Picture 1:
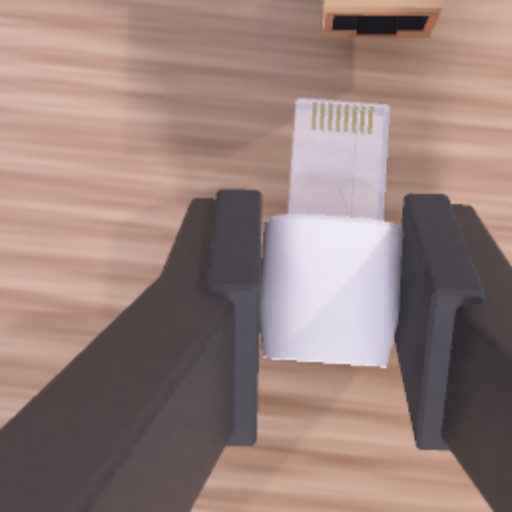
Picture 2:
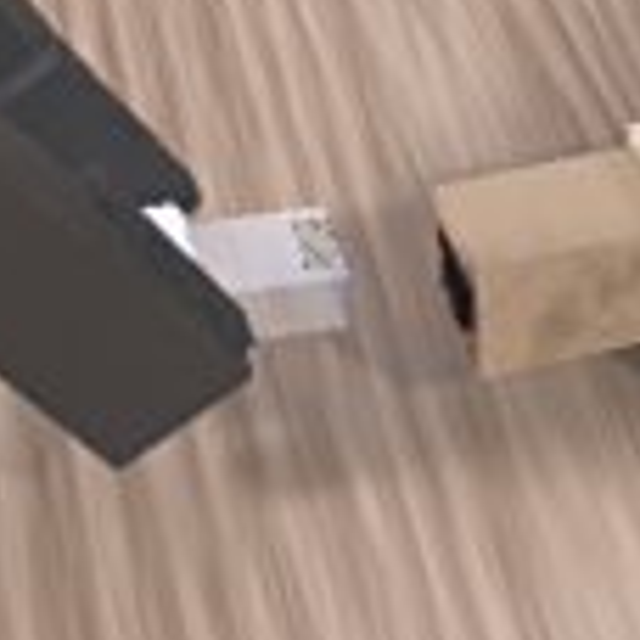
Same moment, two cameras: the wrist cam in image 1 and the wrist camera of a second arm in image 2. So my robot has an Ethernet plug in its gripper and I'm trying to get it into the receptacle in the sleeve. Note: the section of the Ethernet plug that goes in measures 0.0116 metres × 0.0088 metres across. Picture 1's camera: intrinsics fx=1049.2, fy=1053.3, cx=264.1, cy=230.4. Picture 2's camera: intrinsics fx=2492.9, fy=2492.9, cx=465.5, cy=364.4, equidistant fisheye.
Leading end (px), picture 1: (341, 106)
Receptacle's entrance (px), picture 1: (379, 23)
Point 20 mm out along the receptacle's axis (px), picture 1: (377, 177)
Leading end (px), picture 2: (336, 265)
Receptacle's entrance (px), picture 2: (457, 282)
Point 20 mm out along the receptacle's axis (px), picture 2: (266, 324)
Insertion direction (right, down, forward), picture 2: [0.95, -0.22, 0.21]
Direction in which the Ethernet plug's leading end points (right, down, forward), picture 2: [0.97, -0.14, 0.21]
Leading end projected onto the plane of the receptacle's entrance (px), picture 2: (442, 242)
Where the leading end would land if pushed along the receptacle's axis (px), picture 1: (342, 19)
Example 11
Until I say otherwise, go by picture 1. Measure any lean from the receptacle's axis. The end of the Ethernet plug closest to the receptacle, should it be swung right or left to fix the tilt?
It should be swung left.
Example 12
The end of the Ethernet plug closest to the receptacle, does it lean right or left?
It leans right.
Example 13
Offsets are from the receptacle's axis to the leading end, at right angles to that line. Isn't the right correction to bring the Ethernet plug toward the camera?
No
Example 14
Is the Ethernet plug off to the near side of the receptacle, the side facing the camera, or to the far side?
near
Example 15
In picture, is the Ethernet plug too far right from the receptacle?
No
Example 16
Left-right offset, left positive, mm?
4.7 mm
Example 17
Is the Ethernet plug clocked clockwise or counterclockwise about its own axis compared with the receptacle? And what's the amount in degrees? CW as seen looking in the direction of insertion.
Clockwise, 2°
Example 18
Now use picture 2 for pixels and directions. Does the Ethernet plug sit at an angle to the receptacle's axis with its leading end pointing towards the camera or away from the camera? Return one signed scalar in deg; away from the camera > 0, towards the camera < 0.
-1
